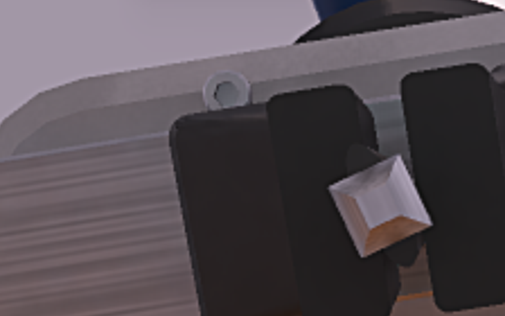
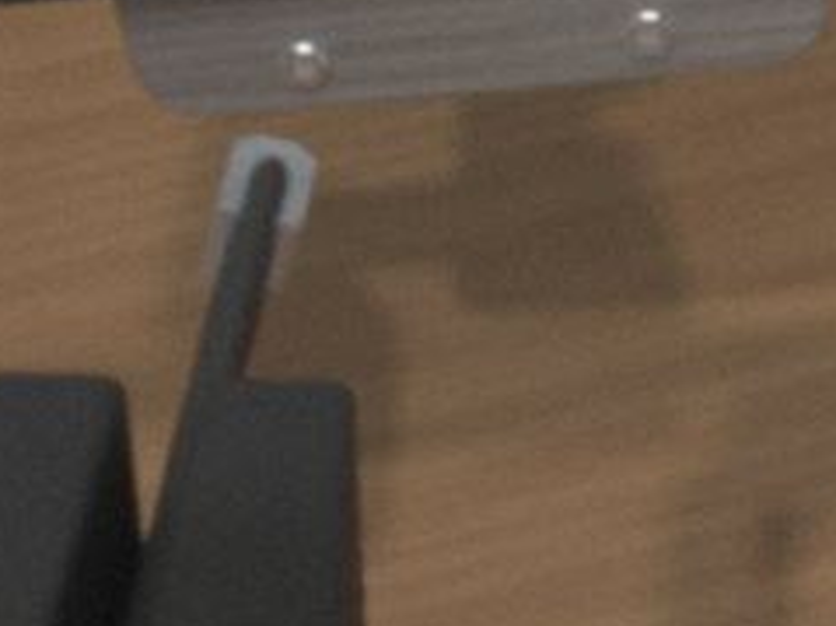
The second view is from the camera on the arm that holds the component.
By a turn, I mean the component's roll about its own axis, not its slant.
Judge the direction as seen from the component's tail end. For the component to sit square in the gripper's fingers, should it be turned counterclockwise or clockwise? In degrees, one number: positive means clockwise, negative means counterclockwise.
-15.8

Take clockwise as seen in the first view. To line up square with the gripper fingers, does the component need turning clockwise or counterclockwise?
Clockwise

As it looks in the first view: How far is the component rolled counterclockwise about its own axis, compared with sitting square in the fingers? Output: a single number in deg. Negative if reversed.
15.8

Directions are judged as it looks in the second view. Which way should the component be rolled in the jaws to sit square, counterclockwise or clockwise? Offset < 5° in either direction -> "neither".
Counterclockwise

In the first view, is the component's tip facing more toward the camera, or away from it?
Toward
